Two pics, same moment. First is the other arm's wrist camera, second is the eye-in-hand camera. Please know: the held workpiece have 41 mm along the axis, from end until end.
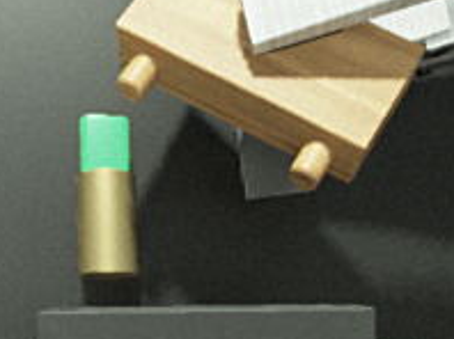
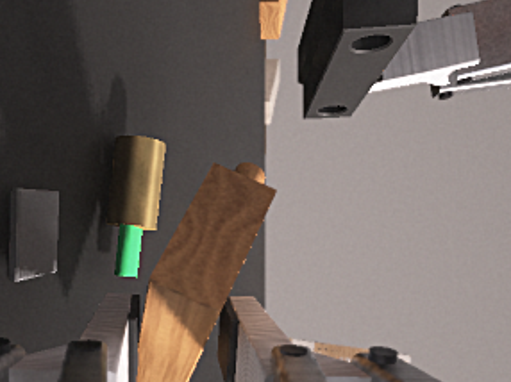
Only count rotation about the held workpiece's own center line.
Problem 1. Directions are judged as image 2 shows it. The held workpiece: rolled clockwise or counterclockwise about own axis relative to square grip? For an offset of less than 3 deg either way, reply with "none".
Clockwise

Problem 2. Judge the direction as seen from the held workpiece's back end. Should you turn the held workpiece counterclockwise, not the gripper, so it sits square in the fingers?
Yes

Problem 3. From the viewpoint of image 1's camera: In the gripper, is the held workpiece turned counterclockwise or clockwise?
Counterclockwise

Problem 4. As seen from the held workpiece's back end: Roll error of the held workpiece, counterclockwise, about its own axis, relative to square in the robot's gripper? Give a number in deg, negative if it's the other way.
-5.6
